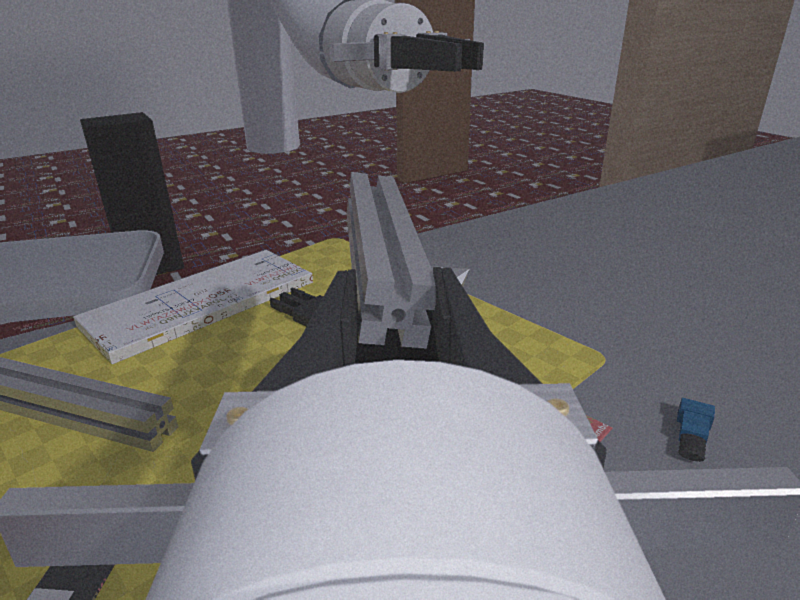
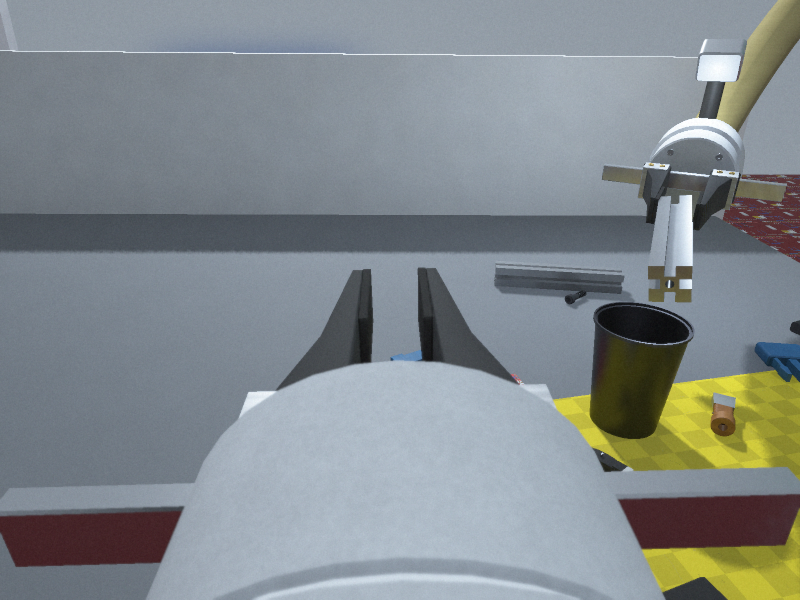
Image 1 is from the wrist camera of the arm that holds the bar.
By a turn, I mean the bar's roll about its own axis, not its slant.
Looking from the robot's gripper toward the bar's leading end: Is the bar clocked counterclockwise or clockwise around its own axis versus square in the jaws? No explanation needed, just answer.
clockwise
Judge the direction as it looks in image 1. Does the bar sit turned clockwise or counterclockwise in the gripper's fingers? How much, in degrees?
clockwise, 10 degrees
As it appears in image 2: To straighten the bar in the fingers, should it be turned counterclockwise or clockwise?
clockwise
